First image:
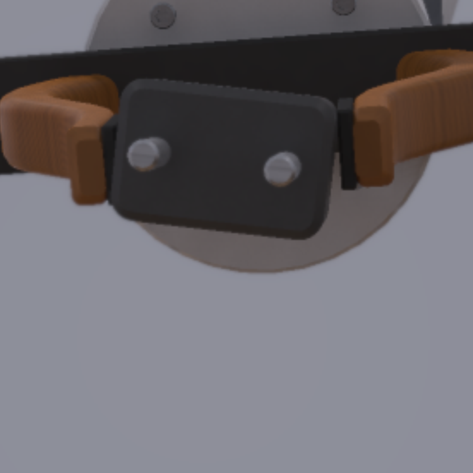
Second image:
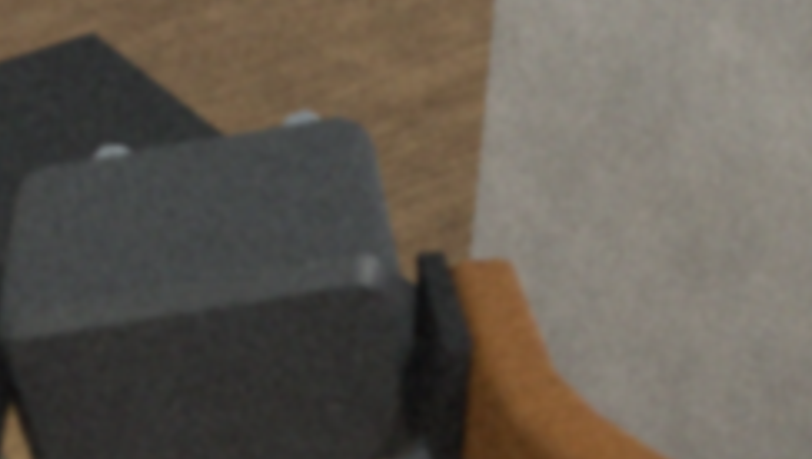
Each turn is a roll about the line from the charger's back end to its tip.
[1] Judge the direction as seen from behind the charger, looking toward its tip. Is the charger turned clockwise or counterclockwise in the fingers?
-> Counterclockwise
